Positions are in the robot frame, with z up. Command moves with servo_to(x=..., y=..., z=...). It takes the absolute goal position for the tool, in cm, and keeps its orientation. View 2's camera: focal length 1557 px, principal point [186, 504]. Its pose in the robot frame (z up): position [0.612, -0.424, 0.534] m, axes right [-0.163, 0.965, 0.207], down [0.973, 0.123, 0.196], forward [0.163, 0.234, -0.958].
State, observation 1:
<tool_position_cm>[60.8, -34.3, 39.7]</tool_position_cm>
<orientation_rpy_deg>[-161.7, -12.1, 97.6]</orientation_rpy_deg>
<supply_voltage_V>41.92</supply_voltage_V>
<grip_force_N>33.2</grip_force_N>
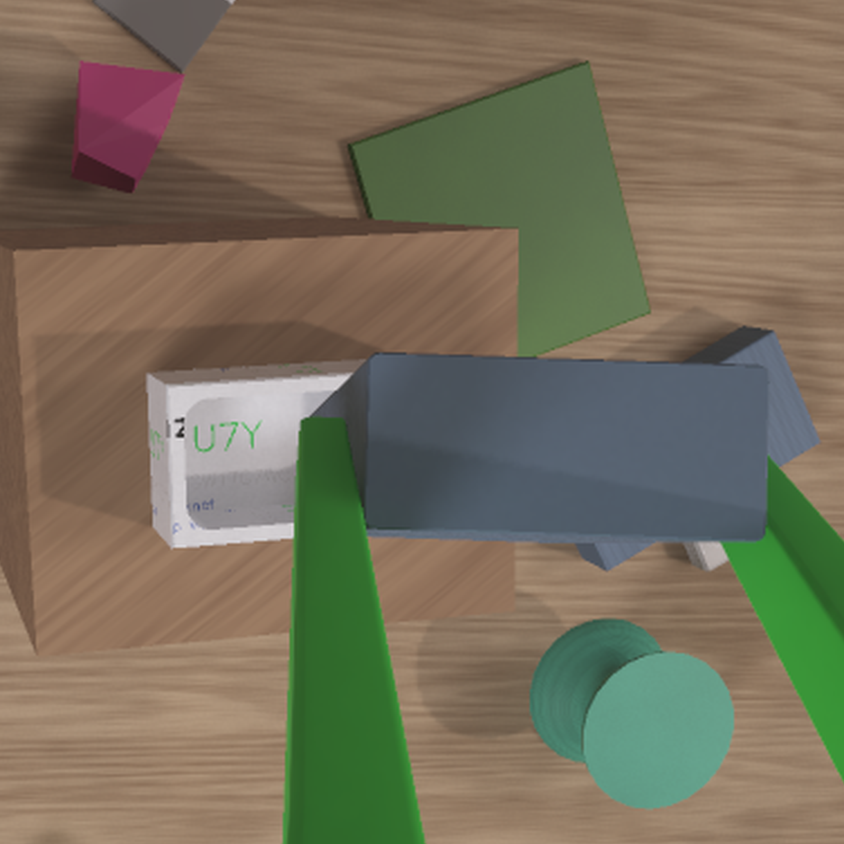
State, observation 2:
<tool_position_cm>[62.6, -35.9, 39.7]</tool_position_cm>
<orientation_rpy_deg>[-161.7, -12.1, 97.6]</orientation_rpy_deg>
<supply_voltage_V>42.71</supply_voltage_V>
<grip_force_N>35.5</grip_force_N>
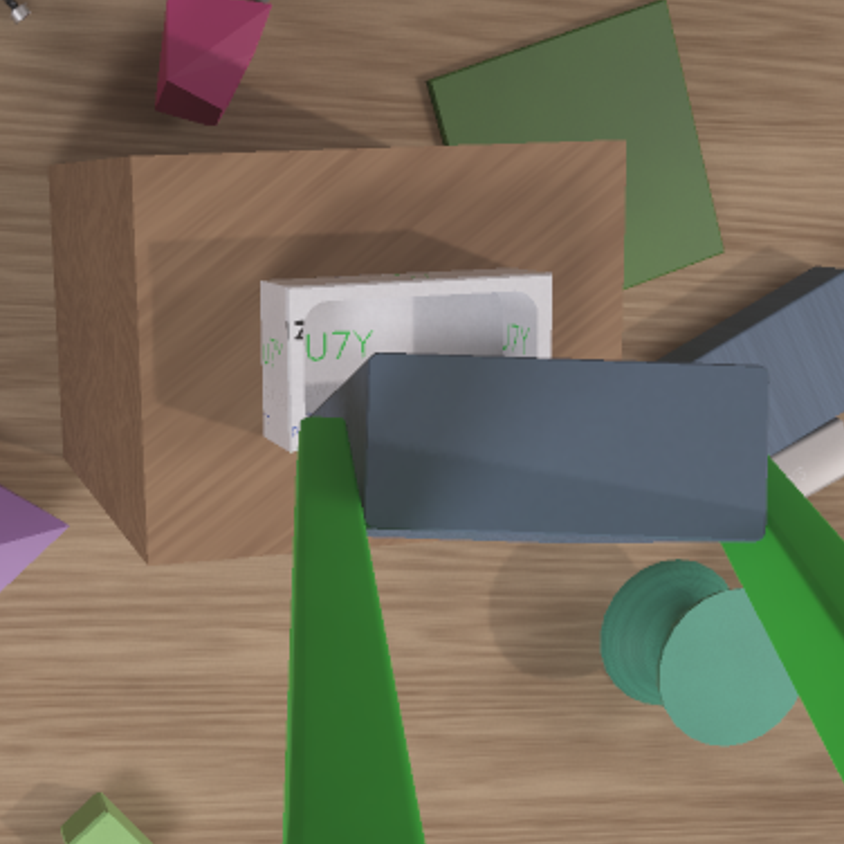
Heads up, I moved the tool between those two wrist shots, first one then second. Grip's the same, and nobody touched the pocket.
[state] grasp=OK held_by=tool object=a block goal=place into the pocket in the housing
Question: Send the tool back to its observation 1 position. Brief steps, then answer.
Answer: Now at [62.6, -35.9, 39.7]
Move by [-1.8, 1.6, 0.0]
x: 62.6 - 1.8 = 60.8
y: -35.9 + 1.6 = -34.3
z: 39.7 + 0.0 = 39.7
=> servo_to(x=60.8, y=-34.3, z=39.7)
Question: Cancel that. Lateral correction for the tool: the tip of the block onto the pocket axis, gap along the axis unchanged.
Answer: servo_to(x=61.5, y=-34.0, z=39.7)
